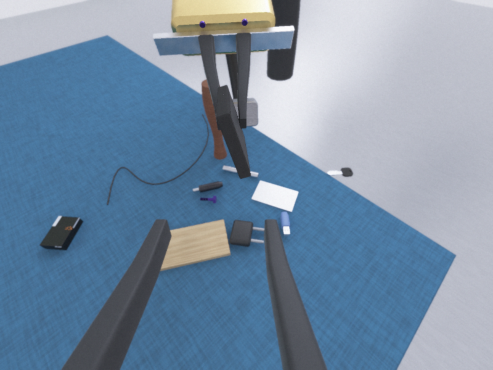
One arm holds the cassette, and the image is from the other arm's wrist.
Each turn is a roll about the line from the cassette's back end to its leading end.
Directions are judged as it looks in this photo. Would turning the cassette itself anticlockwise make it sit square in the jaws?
no

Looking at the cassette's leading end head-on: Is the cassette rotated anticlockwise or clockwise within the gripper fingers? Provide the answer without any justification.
anticlockwise

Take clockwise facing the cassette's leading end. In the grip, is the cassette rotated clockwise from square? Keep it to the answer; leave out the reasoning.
no

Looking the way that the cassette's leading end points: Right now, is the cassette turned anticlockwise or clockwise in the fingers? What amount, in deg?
clockwise, 14°

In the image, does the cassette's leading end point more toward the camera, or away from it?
toward
